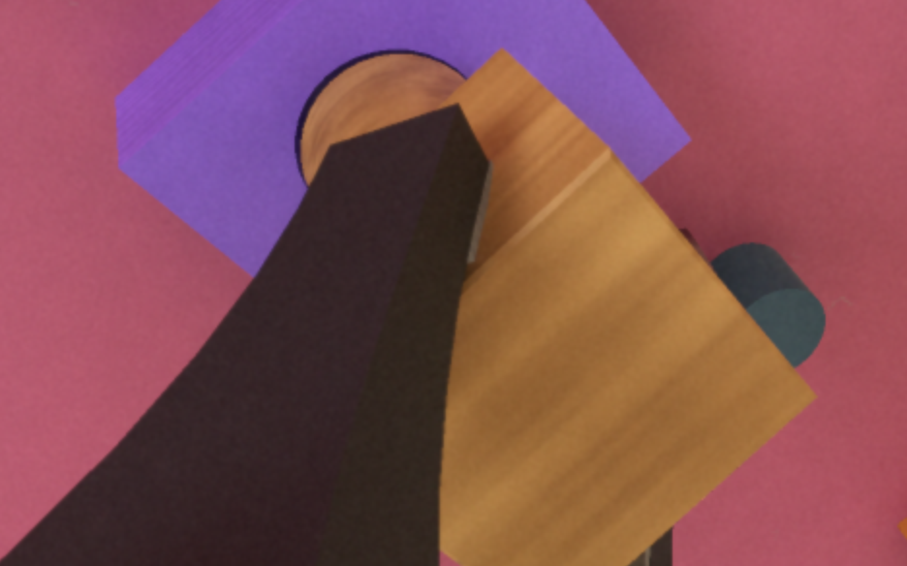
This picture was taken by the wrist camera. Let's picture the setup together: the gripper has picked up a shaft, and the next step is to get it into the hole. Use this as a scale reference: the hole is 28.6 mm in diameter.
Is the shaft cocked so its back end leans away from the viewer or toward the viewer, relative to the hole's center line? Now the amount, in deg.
4° toward
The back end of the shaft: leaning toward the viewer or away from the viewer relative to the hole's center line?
Toward
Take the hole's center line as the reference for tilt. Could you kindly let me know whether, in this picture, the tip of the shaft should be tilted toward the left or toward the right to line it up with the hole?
The tip should be tilted toward the right.
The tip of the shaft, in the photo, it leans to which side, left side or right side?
left
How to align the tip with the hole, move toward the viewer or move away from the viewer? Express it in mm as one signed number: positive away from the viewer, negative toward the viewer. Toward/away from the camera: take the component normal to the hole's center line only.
0
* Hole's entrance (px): x=395, y=145
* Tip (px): x=400, y=151
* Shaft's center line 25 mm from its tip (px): x=443, y=216
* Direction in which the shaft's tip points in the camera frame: [-0.37, -0.51, 0.78]
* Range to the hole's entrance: 19.0 cm
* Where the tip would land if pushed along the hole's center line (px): x=396, y=143
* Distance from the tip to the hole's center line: 0 mm
